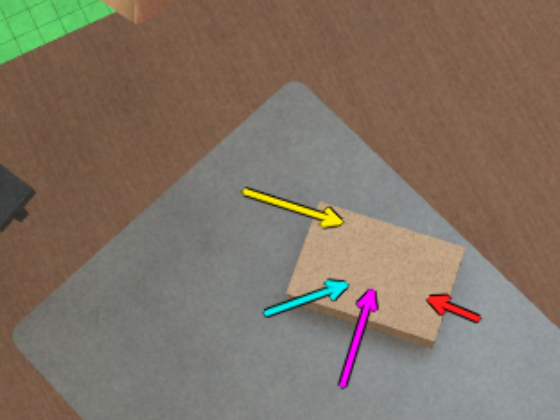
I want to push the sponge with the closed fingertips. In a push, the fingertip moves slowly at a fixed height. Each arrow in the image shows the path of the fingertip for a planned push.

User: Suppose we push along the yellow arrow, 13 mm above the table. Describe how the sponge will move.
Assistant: It slides, and turns clockwise by about 10° (seen from above).

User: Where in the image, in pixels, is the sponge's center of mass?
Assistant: (376, 275)
